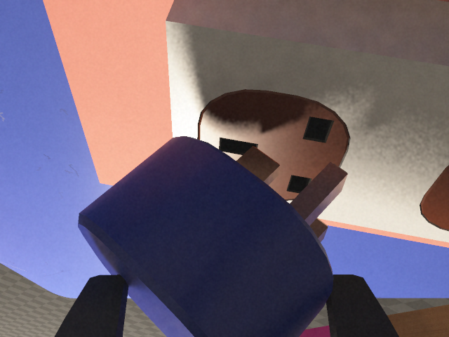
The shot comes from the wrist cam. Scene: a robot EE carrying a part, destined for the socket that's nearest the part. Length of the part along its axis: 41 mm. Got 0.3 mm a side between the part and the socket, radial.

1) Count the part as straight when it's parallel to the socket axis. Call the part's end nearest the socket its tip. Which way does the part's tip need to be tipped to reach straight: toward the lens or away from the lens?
Away from the lens, by 2°.
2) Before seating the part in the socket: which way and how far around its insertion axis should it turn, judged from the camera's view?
clockwise 4°
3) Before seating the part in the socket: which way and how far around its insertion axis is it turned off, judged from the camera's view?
counterclockwise 4°
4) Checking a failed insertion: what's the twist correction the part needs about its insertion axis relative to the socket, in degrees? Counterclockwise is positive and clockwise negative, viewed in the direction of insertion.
-4°
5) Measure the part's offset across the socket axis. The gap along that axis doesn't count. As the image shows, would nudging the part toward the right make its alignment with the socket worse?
Yes
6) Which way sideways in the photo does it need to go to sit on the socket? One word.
left
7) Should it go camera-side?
No.
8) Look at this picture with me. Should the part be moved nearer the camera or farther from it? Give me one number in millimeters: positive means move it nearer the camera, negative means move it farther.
-4 mm
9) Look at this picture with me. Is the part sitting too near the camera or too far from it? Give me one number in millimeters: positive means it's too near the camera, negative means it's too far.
+4 mm
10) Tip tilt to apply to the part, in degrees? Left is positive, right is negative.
+33°
